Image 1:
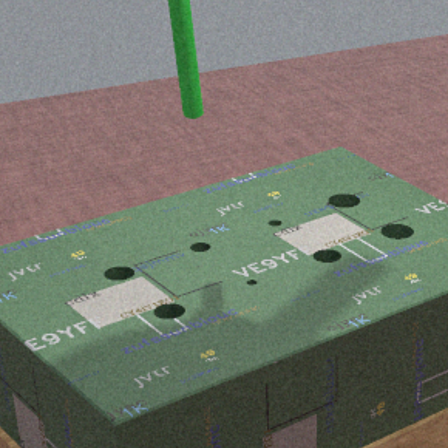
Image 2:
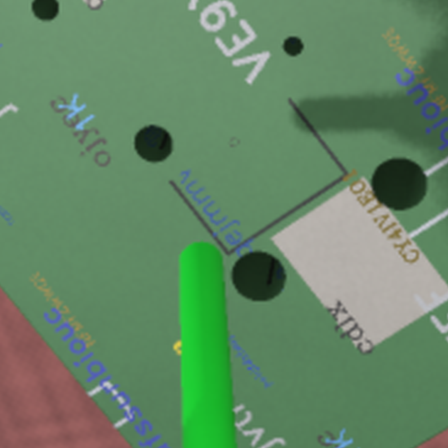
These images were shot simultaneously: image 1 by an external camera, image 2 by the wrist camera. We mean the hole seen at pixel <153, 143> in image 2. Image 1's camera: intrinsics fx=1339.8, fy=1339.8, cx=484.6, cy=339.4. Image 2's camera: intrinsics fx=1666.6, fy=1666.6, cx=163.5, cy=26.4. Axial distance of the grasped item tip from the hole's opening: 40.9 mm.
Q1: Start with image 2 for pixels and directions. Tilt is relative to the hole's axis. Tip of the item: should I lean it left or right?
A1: Right.
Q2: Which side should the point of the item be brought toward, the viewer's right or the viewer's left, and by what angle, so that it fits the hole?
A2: The viewer's right, 8°
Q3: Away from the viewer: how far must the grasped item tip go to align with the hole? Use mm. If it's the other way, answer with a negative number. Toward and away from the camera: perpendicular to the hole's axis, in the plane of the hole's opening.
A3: 5.2
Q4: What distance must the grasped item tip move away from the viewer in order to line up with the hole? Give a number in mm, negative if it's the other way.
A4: 5.2
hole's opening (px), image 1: (200, 247)
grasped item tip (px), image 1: (193, 114)
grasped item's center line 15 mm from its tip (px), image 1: (186, 56)
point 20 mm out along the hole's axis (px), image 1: (195, 176)
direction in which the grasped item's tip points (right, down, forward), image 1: [-0.03, 0.77, 0.64]
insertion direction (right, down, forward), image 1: [-0.05, 0.85, 0.52]
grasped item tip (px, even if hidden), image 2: (201, 259)
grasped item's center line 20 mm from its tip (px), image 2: (205, 351)
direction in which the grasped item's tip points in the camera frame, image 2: [0.00, -0.31, 0.95]
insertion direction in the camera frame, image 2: [0.14, -0.27, 0.95]
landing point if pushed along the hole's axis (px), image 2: (237, 134)
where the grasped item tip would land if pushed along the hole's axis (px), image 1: (203, 268)
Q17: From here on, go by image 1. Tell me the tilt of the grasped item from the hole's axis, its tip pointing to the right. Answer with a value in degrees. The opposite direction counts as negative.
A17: 3
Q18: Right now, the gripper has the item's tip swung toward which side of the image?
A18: Right
